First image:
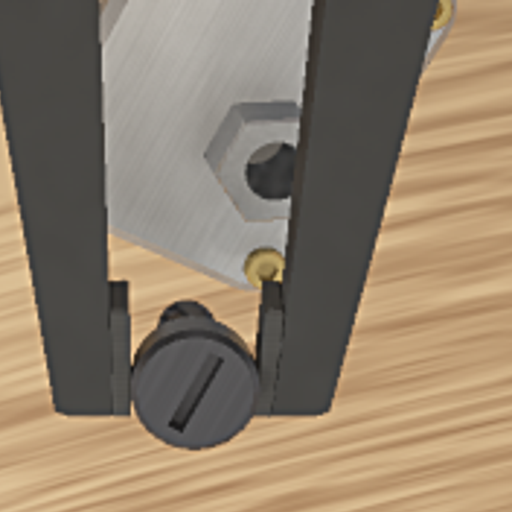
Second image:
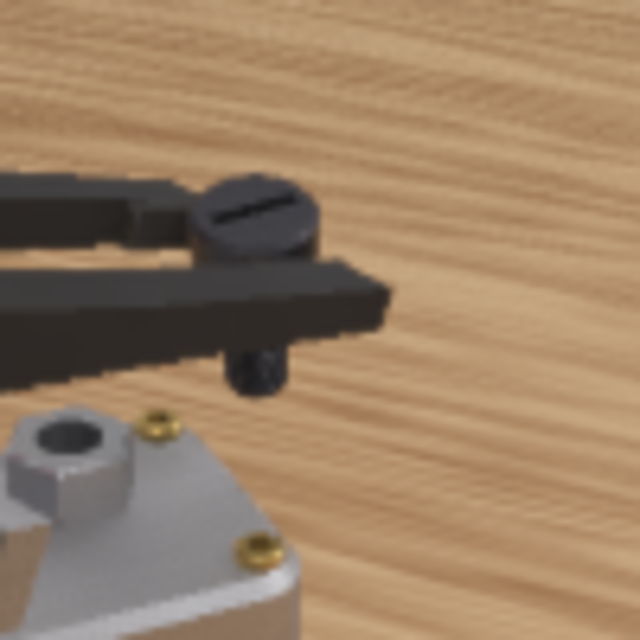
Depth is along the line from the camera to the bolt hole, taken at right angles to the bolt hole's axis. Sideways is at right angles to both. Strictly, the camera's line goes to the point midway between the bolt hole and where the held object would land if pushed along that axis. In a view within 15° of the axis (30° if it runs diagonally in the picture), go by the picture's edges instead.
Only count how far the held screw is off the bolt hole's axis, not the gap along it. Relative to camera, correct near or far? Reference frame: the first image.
Near
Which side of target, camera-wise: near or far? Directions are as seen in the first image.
Far.
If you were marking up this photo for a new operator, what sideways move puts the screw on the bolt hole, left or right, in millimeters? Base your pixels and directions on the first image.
Right, 20 mm
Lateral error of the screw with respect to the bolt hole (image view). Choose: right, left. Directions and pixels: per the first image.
Left
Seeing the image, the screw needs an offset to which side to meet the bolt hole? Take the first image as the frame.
The right
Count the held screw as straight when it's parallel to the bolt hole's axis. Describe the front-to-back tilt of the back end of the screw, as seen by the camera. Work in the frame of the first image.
Leaning toward the camera
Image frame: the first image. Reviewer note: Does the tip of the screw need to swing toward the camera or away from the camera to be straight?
The tip needs to swing 12° toward the camera.
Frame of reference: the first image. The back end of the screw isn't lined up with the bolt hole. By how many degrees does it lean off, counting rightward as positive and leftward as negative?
-2°
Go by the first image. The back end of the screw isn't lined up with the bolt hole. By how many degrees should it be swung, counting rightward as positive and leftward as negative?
+2°
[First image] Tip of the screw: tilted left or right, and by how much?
Right by 2°
